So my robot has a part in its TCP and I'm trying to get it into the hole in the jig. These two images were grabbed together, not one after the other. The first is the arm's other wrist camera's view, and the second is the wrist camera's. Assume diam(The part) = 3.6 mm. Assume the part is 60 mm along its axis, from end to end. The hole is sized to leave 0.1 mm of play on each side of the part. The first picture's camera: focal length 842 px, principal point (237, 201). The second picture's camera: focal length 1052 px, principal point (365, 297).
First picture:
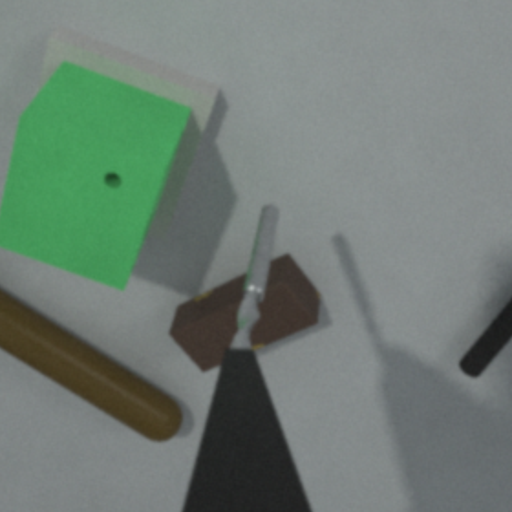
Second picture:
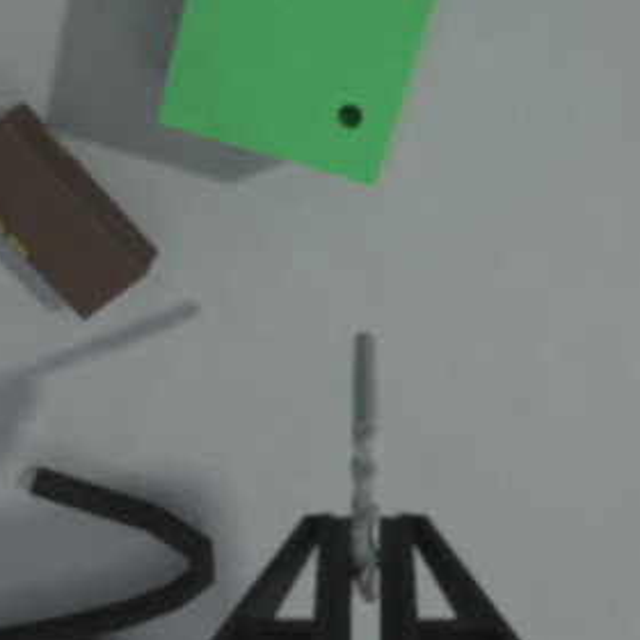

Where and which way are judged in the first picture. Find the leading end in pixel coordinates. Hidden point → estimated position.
(270, 211)
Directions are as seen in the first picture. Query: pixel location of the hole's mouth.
(112, 180)
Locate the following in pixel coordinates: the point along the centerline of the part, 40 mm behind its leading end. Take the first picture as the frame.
(242, 347)
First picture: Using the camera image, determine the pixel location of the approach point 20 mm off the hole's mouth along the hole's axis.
(84, 235)
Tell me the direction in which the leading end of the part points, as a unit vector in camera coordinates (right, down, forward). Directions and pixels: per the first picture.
[0.14, -0.52, 0.84]
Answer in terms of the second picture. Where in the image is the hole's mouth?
(349, 116)
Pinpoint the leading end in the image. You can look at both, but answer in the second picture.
(364, 341)
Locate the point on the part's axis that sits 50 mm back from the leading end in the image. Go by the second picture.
(365, 532)
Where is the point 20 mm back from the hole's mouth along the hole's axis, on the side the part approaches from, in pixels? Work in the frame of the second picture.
(344, 152)
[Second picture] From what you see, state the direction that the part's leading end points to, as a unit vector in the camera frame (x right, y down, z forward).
[0.00, -0.40, 0.92]
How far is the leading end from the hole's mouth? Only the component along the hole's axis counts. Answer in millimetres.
9 mm
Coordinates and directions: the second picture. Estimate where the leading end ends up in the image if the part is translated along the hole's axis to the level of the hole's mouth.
(365, 318)
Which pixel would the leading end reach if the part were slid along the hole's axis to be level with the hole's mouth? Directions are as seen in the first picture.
(275, 187)
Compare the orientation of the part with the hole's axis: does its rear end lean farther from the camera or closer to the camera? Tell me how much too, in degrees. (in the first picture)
closer, 1°
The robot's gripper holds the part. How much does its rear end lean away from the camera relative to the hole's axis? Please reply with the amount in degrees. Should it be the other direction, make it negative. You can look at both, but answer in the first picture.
-1
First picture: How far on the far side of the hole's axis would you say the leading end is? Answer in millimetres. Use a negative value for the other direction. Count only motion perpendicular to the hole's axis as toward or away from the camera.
-12
